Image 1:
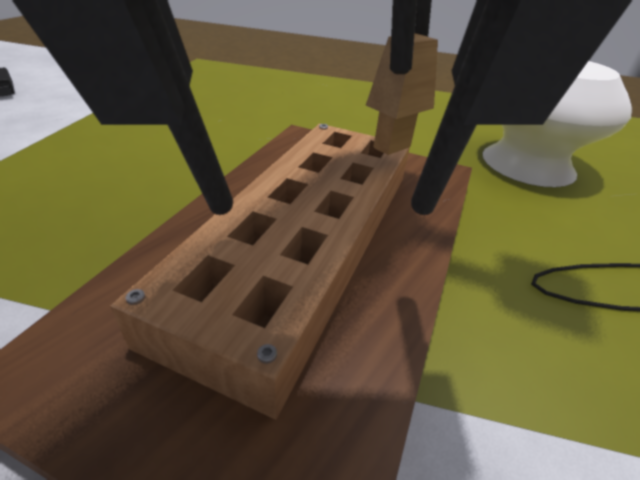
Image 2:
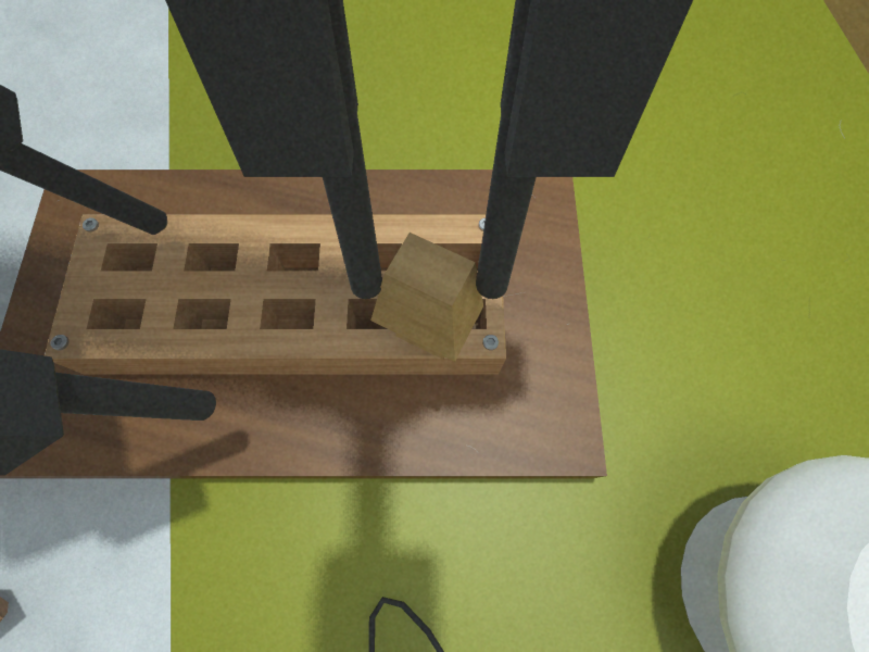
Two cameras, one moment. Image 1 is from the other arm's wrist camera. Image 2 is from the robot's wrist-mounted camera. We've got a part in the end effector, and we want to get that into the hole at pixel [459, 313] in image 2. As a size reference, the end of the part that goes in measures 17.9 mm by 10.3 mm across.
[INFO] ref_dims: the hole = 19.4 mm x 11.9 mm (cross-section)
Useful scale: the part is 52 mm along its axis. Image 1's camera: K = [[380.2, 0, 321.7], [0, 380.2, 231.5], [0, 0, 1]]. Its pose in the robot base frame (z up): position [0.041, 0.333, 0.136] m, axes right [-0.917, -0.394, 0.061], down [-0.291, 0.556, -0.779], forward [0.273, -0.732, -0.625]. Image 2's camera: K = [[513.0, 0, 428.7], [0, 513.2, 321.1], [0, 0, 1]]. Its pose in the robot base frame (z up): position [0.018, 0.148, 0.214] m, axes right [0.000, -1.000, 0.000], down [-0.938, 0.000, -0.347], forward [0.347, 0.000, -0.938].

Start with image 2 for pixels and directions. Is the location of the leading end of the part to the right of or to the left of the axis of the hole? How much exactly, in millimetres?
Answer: left, 11 mm
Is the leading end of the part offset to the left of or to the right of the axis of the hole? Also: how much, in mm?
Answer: left, 11 mm
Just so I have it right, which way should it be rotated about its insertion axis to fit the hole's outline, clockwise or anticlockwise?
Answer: Anticlockwise
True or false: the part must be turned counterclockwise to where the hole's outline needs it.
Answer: True
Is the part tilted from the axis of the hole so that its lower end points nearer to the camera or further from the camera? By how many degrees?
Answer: 0 deg
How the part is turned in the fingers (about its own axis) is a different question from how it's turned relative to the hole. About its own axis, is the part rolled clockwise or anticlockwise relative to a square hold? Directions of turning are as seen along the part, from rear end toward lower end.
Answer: clockwise
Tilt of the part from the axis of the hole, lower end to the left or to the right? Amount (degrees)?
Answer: left, 1 deg
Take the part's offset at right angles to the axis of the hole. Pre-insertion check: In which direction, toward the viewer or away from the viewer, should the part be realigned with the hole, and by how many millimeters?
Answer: Away from the viewer, 12 mm
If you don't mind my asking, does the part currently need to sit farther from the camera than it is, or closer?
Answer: farther
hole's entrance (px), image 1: (375, 148)
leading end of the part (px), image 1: (392, 147)
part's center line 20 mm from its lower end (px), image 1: (399, 110)
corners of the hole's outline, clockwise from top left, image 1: (370, 139), (390, 144), (380, 158), (360, 153)
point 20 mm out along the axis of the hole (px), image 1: (380, 114)
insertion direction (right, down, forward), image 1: [-0.06, 0.78, 0.62]
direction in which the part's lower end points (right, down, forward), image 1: [-0.07, 0.79, 0.61]
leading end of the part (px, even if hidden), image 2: (426, 335)
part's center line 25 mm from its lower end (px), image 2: (427, 308)
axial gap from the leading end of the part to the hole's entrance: 9 mm
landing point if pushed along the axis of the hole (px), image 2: (426, 343)
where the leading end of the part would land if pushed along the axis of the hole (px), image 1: (389, 162)
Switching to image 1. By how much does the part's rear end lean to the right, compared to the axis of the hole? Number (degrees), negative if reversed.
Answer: 0
